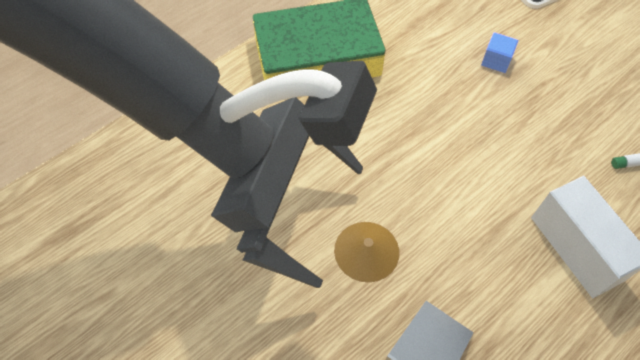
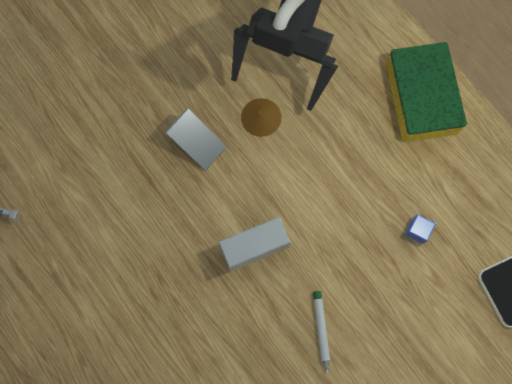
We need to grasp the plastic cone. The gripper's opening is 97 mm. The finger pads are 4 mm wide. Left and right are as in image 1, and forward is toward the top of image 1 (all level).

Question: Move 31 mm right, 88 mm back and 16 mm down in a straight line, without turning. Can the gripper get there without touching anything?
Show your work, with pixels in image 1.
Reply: Path of the gripper's tip: [341, 224] to [385, 343]
Height above the table: 27 mm to 10 mm
Nothing is in the way.
Answer: Yes.
